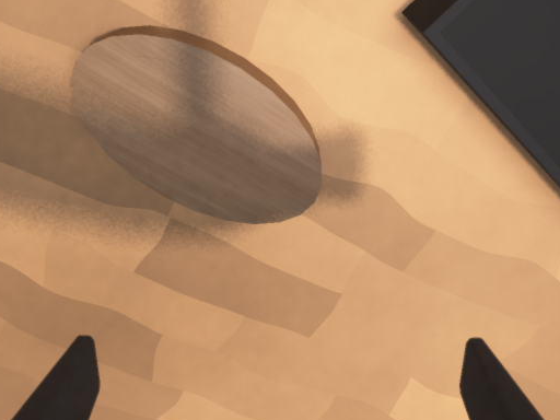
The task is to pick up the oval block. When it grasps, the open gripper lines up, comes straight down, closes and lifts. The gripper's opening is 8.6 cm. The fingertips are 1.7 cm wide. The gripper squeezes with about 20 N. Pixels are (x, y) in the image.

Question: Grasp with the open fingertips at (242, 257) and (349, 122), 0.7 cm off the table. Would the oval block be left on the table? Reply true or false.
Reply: true
